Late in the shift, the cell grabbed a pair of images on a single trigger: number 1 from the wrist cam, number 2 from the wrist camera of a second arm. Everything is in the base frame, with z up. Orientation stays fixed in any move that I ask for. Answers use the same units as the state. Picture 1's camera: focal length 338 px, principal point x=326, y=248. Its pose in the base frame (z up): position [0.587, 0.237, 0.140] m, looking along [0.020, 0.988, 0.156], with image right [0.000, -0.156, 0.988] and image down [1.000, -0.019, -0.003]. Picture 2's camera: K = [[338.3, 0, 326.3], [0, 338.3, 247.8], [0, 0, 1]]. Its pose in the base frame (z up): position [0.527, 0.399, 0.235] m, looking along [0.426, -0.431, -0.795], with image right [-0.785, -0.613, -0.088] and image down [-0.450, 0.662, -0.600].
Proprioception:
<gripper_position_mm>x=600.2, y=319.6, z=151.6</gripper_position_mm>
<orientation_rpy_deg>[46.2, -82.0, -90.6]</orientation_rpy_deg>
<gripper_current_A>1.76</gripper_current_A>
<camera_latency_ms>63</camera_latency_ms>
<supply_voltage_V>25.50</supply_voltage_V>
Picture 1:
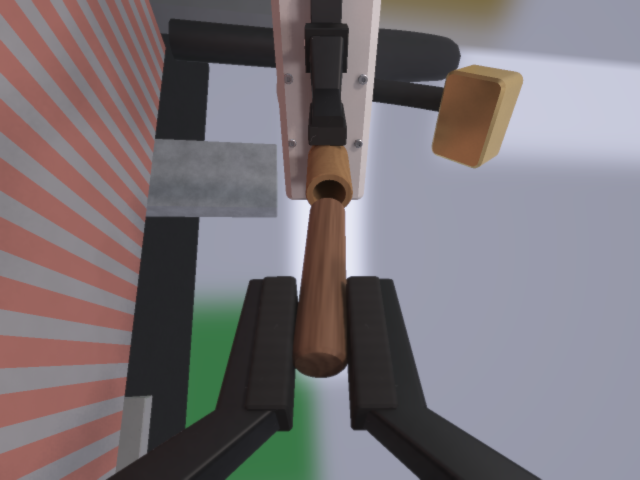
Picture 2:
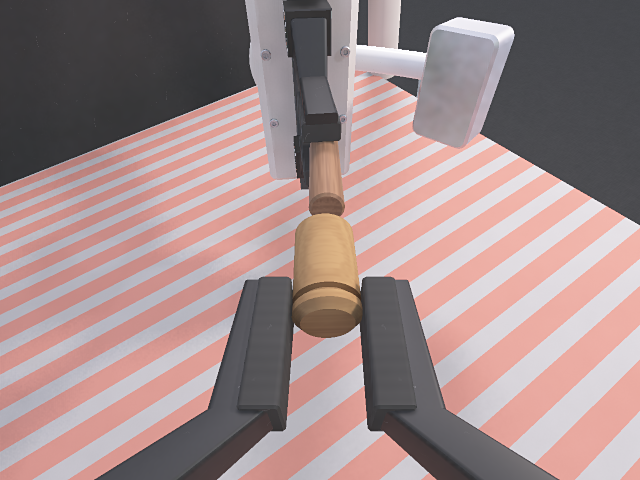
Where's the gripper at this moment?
x=600.2, y=319.6, z=151.6
